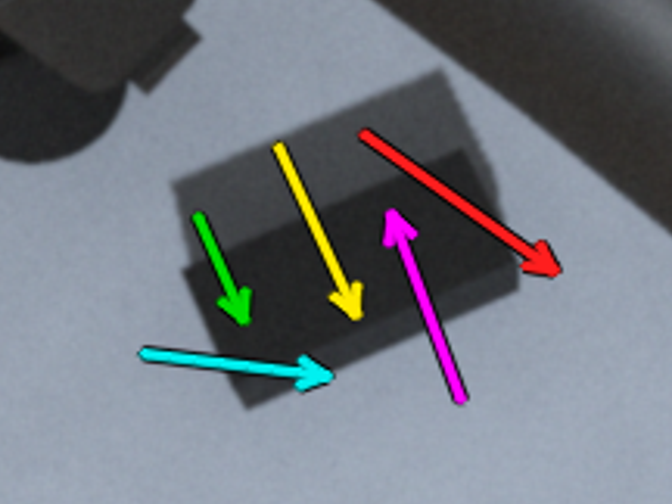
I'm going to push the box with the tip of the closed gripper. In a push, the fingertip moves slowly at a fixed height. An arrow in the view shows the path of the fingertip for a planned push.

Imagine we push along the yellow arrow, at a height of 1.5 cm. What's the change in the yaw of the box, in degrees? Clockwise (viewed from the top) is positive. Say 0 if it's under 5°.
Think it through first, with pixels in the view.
The push goes from [278, 147] to [355, 313].
In the view, it goes mostly down.
The center of mass is at [354, 280].
The push's line passes left of the center of mass.
Pushing down, left of the center of mass, turns it counterclockwise.
Answer: -26
